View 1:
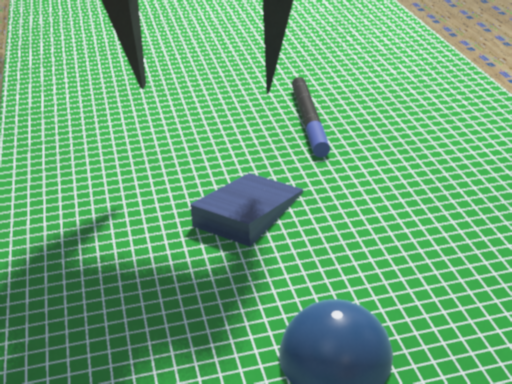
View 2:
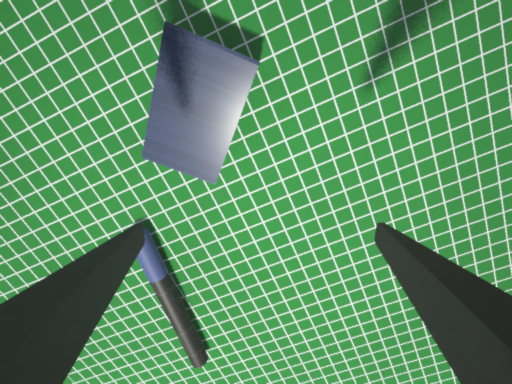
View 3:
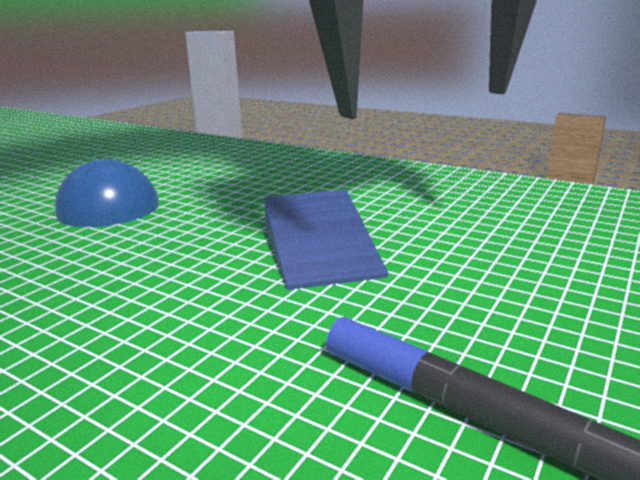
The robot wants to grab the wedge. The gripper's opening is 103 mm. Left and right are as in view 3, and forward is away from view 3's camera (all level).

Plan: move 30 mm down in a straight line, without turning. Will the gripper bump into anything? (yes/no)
no
